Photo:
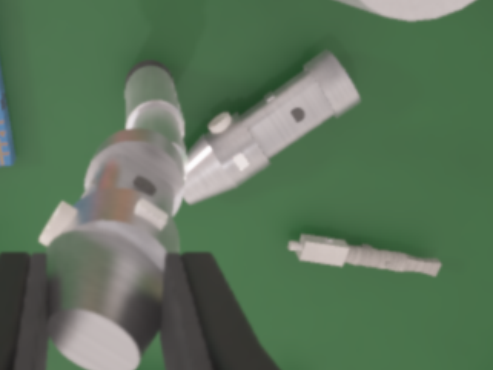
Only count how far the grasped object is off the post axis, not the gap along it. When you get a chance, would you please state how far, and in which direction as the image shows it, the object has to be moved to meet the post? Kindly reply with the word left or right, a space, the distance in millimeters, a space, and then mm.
right 5.9 mm

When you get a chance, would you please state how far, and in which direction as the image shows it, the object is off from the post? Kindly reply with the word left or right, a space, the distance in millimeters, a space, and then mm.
left 5.9 mm

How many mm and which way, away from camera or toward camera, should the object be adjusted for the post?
5.1 mm away from the camera.

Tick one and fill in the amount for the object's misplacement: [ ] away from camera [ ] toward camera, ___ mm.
Toward camera, 5.1 mm

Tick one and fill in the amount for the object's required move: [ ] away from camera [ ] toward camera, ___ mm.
Away from camera, 5.1 mm

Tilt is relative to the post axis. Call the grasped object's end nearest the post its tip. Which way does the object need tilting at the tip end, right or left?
Left

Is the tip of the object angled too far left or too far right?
Too far right

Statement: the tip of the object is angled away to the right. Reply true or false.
true
